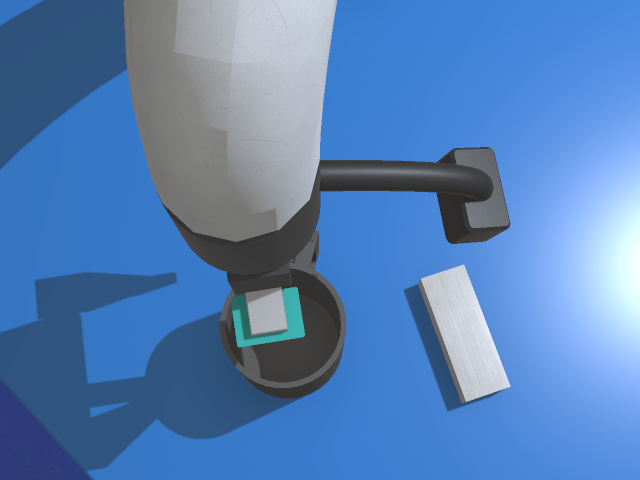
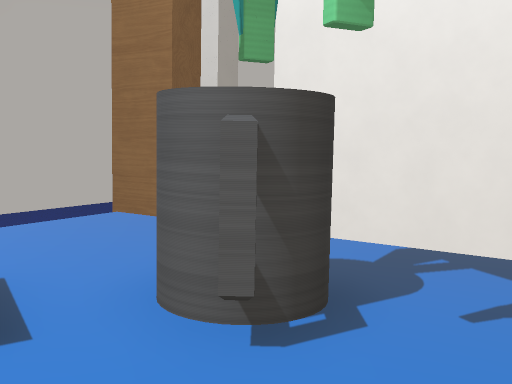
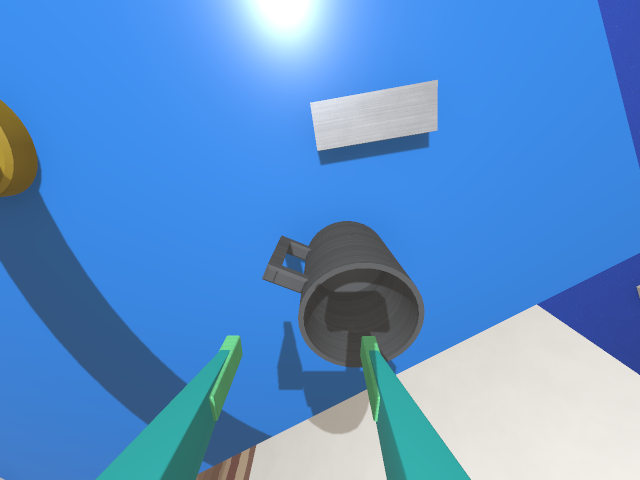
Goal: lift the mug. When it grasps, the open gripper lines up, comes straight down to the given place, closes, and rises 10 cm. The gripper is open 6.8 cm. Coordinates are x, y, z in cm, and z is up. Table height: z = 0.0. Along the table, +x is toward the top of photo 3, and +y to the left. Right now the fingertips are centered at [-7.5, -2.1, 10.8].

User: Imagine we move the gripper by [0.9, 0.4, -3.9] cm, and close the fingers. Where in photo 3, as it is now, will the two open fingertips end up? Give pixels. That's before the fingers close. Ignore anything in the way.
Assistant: [252, 293] and [347, 294]

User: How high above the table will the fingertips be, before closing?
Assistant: 6.9 cm

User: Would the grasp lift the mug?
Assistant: Yes.
